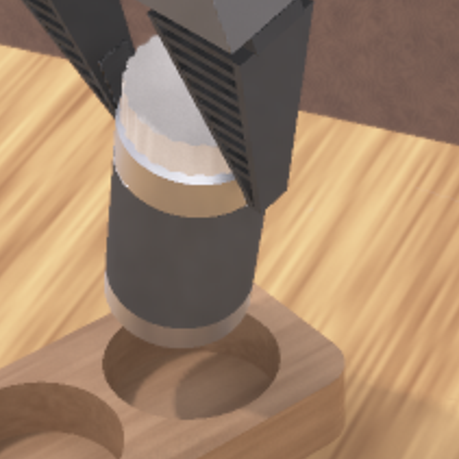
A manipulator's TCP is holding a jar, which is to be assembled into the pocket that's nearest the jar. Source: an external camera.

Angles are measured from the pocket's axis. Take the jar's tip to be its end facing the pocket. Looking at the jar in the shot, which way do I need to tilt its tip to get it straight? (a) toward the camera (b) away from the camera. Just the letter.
a
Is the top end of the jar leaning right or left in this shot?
Right.
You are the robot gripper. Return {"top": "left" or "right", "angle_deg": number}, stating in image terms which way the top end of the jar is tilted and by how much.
{"top": "right", "angle_deg": 6}
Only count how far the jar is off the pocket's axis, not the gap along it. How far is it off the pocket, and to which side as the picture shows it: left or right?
2.9 mm to the left
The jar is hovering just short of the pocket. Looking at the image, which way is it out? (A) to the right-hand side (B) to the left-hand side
B
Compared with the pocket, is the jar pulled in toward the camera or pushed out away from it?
Pushed out
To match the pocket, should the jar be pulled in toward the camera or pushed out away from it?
Pulled in
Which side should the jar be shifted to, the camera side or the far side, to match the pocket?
The camera side, 6.8 mm.
